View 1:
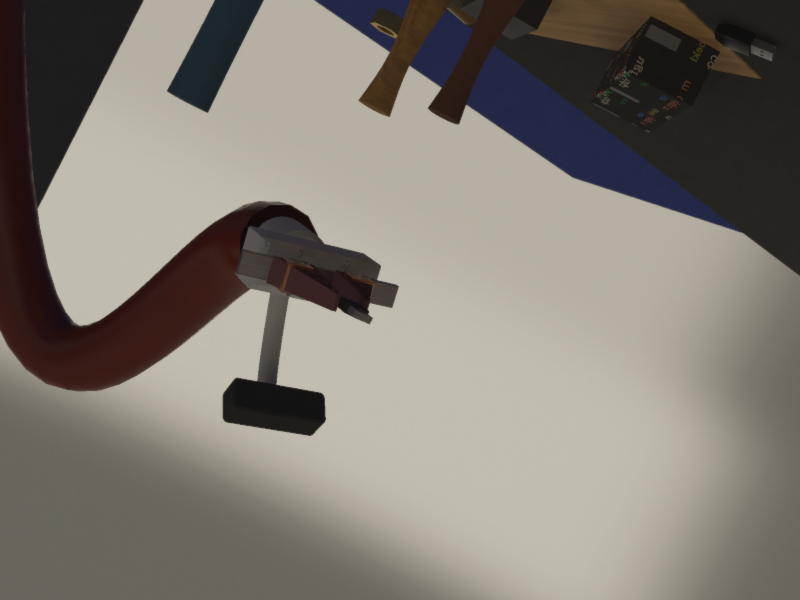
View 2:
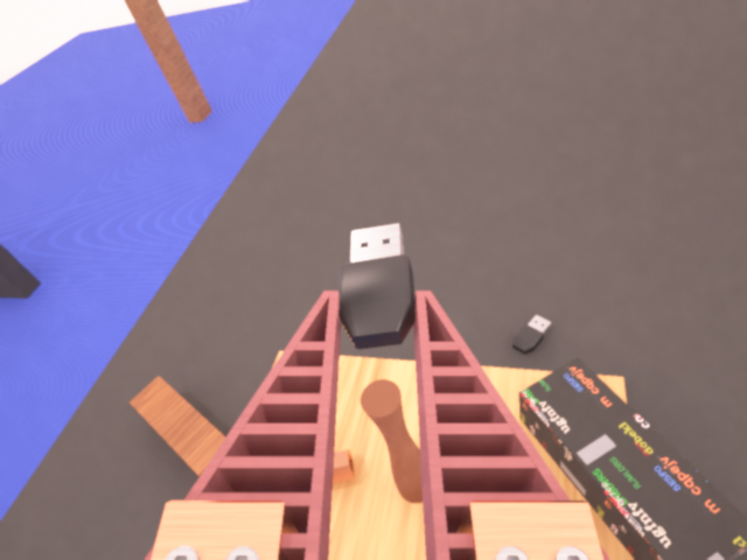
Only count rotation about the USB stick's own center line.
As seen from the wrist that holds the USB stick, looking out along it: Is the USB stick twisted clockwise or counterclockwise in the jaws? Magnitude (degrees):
counterclockwise, 13 deg
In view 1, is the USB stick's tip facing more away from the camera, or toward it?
toward
